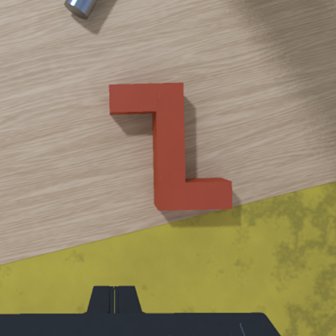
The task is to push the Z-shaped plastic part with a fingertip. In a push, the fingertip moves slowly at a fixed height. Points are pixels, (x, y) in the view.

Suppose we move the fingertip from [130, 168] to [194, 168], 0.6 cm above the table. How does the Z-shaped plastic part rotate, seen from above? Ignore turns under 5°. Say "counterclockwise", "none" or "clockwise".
counterclockwise
